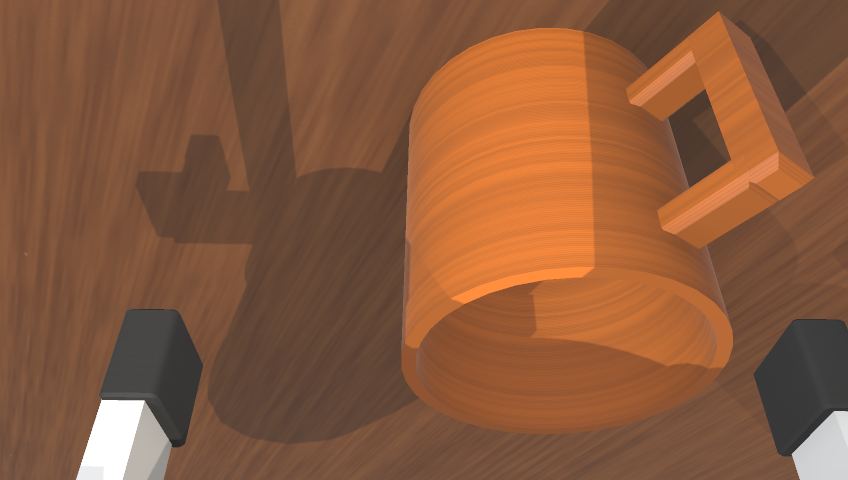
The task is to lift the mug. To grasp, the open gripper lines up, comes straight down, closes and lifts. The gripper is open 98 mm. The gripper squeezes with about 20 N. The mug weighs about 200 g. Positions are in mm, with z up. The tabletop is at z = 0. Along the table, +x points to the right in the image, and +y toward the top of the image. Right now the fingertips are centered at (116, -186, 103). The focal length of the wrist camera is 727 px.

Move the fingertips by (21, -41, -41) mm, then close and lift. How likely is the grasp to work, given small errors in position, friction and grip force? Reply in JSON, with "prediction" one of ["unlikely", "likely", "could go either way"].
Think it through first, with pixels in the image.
Open fingertips: (353, 284) and (745, 290)
Their height above the table: 61 mm
Way in: clear.
The fingers overlap it by 19 mm from their tips.
Width at the pads: 76 mm
Once gripped, the pads press on it head-on.
Weight: about 200 g
Center of mass: (559, 206), 0 mm horizontally from the middle of where it's gripped
The pads can hold that.
Answer: {"prediction": "likely"}
